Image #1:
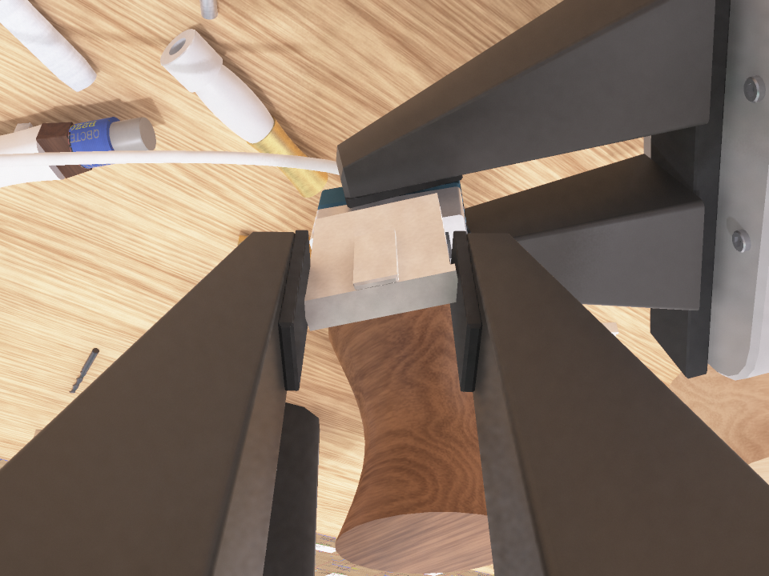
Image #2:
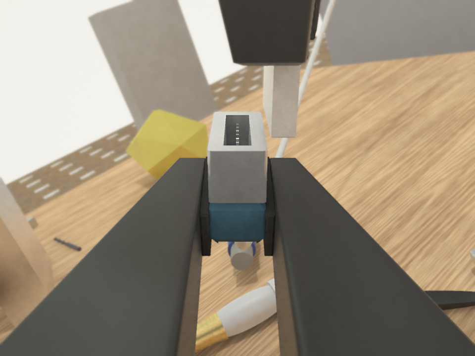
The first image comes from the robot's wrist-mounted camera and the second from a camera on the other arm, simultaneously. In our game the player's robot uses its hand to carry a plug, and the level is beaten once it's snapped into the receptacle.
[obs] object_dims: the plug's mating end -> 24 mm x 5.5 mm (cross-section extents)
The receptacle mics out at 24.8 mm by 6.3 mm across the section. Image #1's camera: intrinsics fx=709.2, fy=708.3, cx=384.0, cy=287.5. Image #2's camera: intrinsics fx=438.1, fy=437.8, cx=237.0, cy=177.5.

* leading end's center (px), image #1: (379, 217)
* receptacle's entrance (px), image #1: (390, 254)
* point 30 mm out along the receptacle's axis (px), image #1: (385, 346)
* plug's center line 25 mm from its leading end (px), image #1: (380, 288)
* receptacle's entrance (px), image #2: (237, 128)
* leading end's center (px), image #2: (277, 119)
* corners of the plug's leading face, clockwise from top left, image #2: (262, 105), (282, 104), (295, 138), (270, 138)
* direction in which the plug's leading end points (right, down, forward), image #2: [0.00, 0.89, 0.46]
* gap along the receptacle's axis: 2.1 mm
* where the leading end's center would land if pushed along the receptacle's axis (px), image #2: (277, 128)
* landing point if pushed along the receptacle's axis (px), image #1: (379, 212)
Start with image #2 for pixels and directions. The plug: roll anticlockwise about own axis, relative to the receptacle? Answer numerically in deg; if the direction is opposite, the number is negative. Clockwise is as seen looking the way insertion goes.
+1
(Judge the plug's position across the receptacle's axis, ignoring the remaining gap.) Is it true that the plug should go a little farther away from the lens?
No
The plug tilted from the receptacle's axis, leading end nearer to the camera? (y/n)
no
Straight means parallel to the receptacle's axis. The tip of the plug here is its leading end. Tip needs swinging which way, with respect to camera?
Toward the camera.
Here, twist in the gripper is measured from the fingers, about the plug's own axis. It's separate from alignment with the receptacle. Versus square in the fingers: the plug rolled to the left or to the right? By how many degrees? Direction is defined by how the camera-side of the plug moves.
right, 14°
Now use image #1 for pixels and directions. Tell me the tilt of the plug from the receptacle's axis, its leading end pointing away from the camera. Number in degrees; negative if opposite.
+1
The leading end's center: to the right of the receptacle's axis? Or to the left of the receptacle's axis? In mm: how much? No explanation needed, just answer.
left, 2.9 mm
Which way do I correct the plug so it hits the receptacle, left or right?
right
